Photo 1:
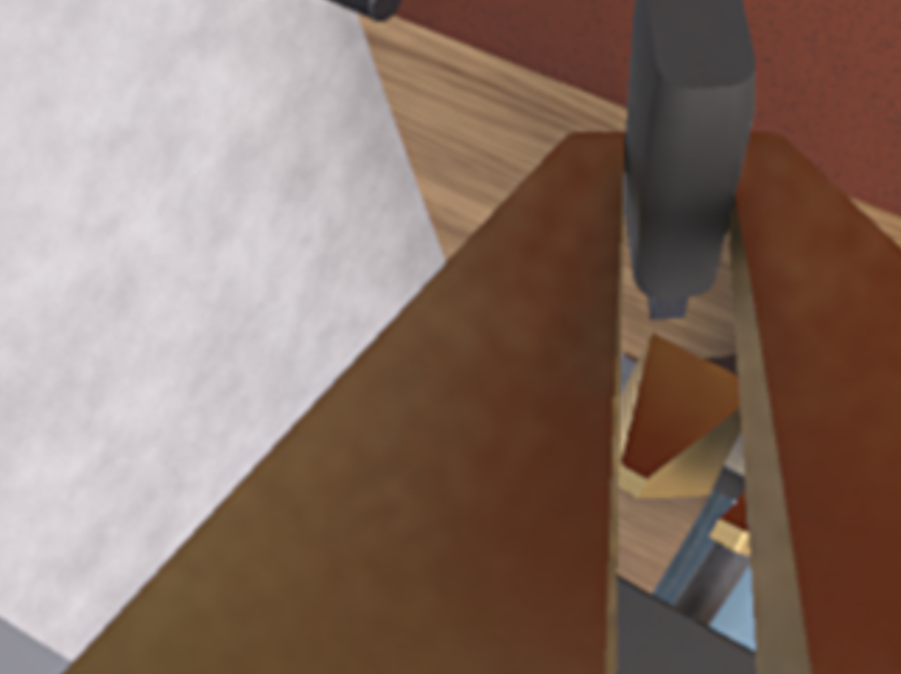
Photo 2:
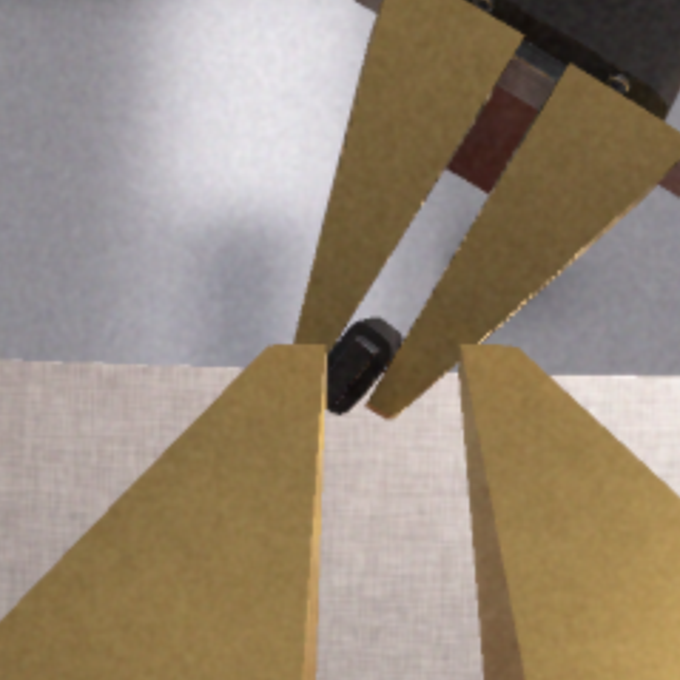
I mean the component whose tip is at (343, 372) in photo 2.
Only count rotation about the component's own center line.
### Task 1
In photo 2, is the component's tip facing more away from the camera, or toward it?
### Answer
Toward

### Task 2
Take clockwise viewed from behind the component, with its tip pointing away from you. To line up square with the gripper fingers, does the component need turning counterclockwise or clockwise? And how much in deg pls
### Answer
Clockwise, 7°

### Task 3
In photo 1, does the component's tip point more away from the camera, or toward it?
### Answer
Away
